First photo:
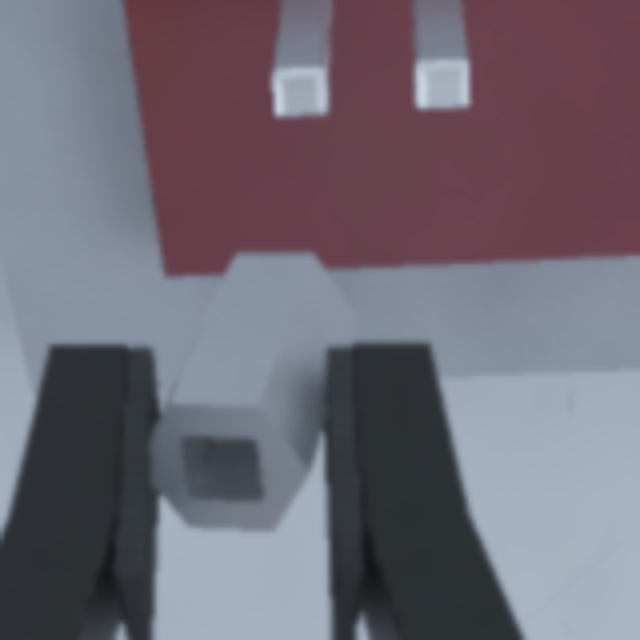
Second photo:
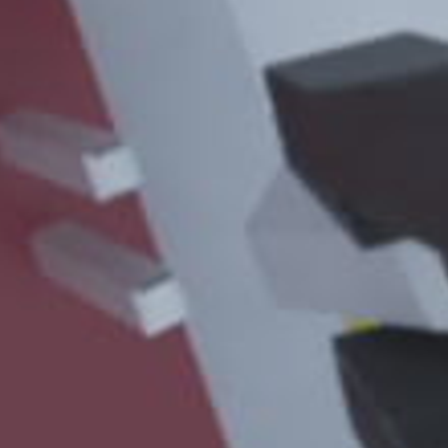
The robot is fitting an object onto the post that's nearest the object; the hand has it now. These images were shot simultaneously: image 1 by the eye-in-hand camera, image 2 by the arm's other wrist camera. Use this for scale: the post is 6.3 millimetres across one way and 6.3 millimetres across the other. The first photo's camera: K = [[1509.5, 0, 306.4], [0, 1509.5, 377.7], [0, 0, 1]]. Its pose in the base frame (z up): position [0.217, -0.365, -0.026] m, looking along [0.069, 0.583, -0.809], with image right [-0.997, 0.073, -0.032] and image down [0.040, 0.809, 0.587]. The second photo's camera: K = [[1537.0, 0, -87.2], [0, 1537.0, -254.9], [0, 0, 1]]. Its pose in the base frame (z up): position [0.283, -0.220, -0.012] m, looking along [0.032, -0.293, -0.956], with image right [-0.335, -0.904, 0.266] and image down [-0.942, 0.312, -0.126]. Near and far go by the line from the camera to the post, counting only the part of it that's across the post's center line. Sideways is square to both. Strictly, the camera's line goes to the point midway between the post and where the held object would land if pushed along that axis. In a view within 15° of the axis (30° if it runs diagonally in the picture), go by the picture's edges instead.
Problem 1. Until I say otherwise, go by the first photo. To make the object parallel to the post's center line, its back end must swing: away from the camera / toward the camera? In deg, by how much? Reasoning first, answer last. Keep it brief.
If it were straight, the object would be seen about 34° from end-on
It's seen about 33° from end-on
Its back end leans 34 - 33 = 1° toward the camera, so its leading end points away from the camera
Answer: 1 degree away
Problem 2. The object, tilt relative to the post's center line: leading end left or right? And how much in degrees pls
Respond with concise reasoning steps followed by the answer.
Leading end at (281, 311)
20 mm back along its center line: (238, 427)
If it were straight, that would be at (271, 436)
The difference has a component of 34.0 px left
At about 11.33 px/mm, that's 34.0 / 11.33 = 3.0 mm
Its back end leans asin(3.0 / 20) = 9° that way, so its leading end points right
Answer: 9 degrees right
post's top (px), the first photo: (299, 95)
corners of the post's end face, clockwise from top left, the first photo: (277, 76), (319, 74), (322, 113), (280, 115)
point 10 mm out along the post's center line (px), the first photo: (296, 131)
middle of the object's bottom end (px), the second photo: (313, 239)
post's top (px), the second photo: (115, 169)
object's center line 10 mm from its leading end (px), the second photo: (367, 241)
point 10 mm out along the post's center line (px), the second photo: (147, 181)
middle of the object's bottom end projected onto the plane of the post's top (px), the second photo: (114, 169)
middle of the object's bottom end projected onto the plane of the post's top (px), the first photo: (299, 95)
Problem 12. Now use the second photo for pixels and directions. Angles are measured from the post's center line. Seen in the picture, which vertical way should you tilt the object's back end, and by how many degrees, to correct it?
Down, 8°
